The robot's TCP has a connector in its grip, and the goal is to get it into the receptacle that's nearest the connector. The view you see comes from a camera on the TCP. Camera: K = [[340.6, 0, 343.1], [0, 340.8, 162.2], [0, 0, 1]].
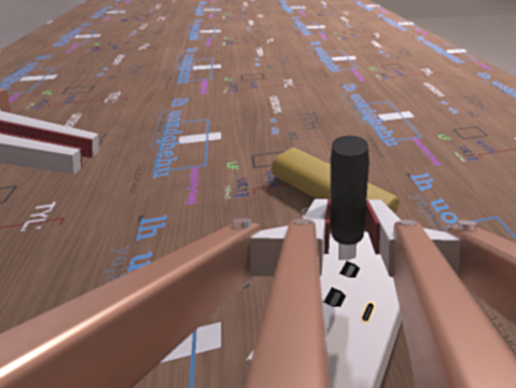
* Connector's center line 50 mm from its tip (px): (349, 153)
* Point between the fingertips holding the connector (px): (347, 211)
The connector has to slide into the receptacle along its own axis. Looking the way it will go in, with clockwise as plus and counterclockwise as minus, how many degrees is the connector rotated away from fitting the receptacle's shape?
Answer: -25°
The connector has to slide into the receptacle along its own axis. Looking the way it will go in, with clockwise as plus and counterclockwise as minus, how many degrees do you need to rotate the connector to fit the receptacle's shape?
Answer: +25°
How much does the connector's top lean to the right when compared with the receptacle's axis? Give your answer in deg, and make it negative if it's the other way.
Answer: -1
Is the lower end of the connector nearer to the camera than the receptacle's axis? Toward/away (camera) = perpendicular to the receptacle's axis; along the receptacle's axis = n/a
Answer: Yes
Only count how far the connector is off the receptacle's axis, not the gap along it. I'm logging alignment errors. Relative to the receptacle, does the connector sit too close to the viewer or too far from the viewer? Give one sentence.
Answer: It sits too close to the viewer.
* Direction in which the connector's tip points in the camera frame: [-0.01, 0.81, 0.58]
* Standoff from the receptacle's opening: 15.5 mm
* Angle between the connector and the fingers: 59°
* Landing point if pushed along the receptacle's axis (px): (345, 276)
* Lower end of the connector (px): (347, 252)
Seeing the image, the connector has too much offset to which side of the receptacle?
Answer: The left
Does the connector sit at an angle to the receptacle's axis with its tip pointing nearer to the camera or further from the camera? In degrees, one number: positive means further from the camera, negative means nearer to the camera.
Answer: 1
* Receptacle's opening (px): (350, 270)
